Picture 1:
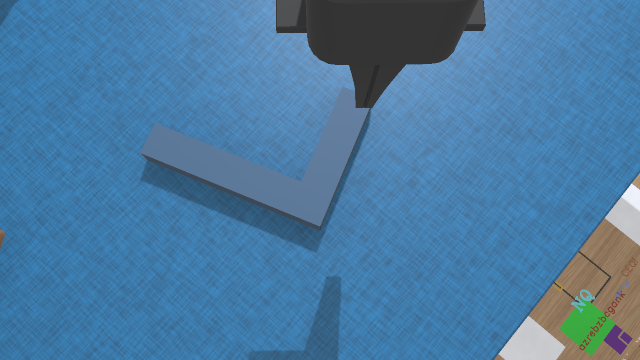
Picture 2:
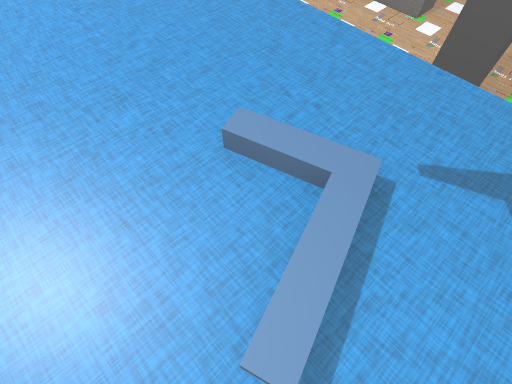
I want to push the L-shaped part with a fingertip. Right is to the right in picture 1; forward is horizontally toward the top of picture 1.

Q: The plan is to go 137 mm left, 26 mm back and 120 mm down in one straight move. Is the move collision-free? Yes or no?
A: No
